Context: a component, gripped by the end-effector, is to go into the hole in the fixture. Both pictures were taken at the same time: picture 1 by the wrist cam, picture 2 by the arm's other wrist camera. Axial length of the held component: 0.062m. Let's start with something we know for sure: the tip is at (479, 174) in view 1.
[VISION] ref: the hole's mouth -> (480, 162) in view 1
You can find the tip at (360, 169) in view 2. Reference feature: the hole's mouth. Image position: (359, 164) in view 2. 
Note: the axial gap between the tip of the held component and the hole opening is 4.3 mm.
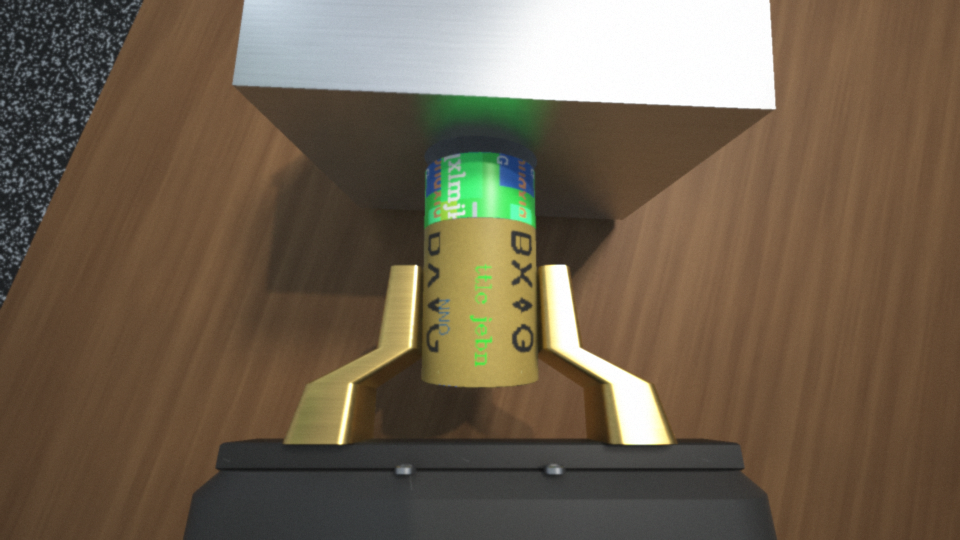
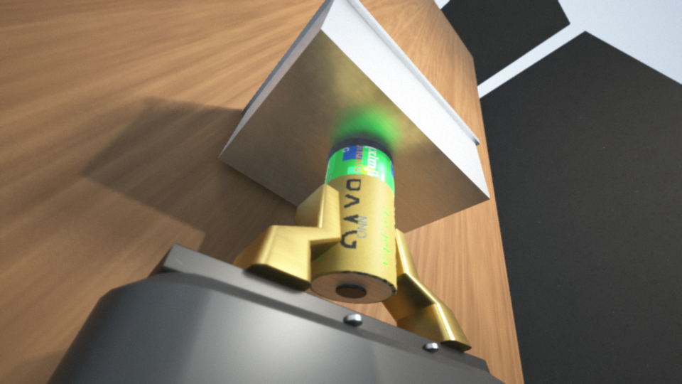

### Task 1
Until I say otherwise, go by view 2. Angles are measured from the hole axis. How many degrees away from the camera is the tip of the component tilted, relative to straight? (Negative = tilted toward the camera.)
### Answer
-1.7°
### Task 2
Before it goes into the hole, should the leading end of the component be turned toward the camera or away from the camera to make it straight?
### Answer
away
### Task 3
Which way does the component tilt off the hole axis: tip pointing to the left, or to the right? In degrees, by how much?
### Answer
2.1 degrees left
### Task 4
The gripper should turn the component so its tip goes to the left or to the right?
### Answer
So the tip goes to the right.
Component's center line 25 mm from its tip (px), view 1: (479, 254)
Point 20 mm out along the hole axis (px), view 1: (477, 225)
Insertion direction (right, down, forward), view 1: [0.05, -0.99, 0.14]
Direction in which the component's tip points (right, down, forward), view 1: [0.00, -0.99, 0.14]
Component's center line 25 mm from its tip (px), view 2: (357, 210)
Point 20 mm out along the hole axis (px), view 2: (355, 194)
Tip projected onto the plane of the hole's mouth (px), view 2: (360, 163)
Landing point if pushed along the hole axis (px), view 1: (480, 160)
